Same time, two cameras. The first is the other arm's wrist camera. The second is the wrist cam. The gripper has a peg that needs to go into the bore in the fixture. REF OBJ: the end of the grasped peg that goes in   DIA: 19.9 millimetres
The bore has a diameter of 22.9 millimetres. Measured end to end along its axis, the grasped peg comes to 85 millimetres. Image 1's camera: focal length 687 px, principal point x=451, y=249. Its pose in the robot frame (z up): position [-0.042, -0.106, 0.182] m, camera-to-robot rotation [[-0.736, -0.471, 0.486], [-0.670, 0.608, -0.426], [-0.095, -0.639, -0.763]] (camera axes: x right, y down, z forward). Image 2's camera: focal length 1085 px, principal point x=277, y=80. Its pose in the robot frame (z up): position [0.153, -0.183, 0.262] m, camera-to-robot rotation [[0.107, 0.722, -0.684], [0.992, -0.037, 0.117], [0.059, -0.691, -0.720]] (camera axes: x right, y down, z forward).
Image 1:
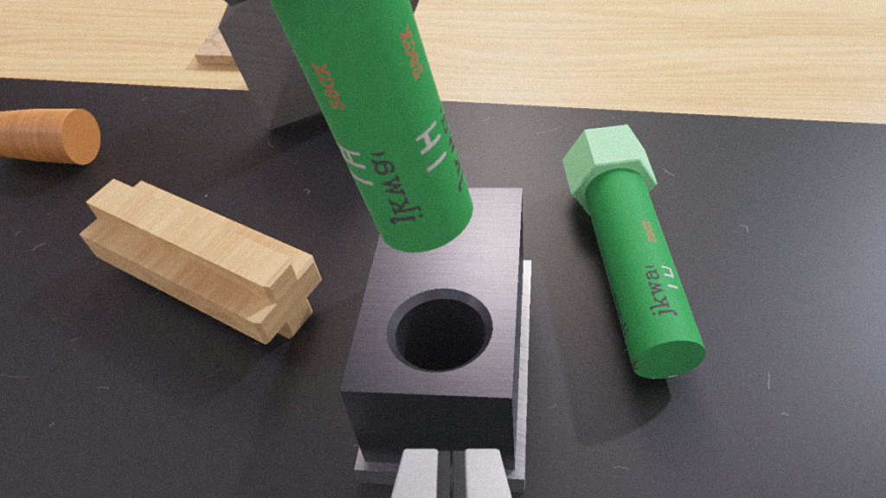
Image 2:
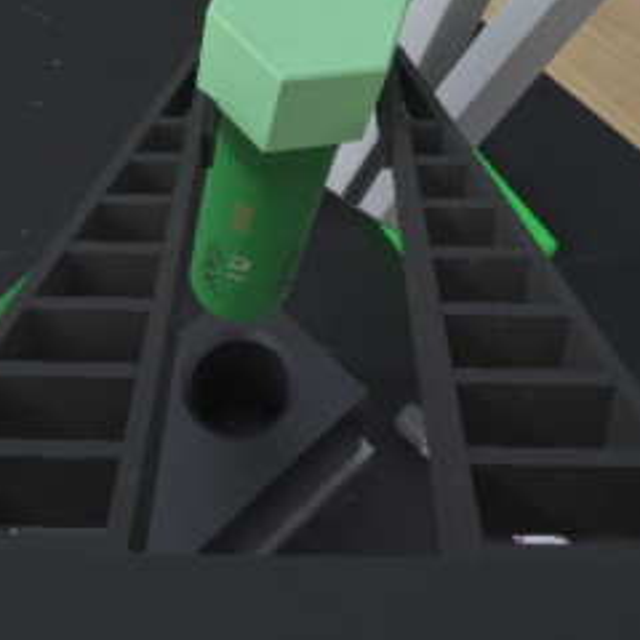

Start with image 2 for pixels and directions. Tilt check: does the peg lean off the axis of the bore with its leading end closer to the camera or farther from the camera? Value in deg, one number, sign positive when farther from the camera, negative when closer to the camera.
5
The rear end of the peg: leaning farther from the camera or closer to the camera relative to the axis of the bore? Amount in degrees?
Closer, 5 degrees
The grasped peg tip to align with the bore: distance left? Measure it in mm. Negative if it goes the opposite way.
1.8
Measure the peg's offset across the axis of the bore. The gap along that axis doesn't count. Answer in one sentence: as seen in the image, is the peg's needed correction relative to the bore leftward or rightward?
Its needed correction is leftward.
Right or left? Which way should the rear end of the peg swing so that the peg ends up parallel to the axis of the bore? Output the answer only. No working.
Left
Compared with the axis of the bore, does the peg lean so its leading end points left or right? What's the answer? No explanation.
Left
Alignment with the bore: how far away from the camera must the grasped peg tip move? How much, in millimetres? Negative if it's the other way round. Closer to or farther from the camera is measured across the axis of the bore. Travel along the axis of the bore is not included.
-3.5
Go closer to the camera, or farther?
Closer.
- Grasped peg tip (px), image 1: x=425, y=215
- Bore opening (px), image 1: x=439, y=328
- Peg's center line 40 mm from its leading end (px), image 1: x=358, y=45
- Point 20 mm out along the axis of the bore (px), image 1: x=430, y=273
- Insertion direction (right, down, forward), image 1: [0.09, 0.71, 0.70]
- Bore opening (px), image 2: x=239, y=382
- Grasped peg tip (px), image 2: x=240, y=275
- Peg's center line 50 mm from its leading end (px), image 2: x=276, y=138
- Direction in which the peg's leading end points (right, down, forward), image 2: [-0.14, 0.59, 0.80]
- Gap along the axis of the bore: 41.1 mm
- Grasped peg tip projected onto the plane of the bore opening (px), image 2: x=246, y=367
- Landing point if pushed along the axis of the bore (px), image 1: x=444, y=339
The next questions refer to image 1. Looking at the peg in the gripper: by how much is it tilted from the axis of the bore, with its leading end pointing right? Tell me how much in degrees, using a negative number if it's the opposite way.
9
